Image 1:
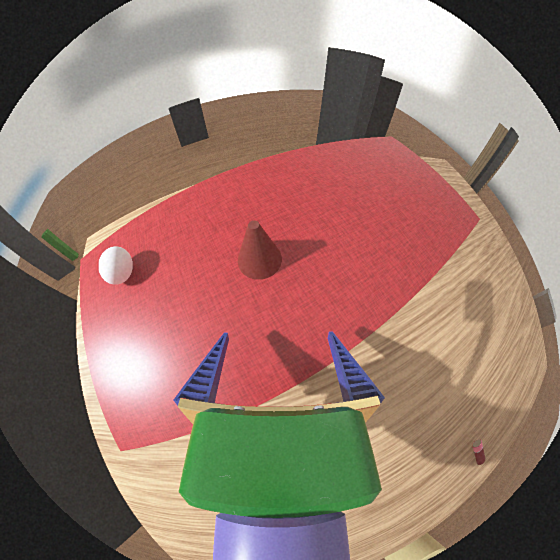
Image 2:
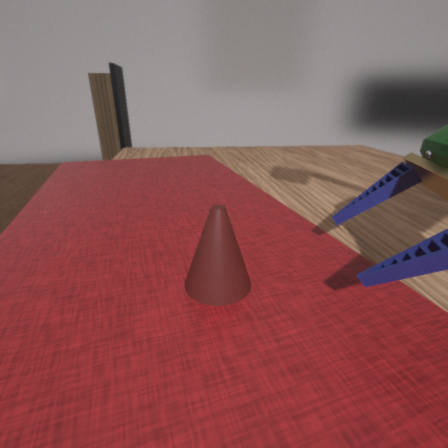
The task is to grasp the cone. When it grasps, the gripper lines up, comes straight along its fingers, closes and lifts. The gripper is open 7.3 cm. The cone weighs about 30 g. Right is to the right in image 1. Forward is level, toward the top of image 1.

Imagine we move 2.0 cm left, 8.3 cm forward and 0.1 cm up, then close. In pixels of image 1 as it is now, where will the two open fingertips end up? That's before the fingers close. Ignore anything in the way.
(216, 239) and (297, 237)

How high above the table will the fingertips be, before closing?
2.9 cm

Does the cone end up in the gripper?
Yes.

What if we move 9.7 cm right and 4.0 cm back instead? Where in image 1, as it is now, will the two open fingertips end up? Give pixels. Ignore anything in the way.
(361, 386) and (432, 369)

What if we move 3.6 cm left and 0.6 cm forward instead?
(185, 325) and (279, 327)

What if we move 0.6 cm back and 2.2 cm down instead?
(234, 345) and (322, 344)
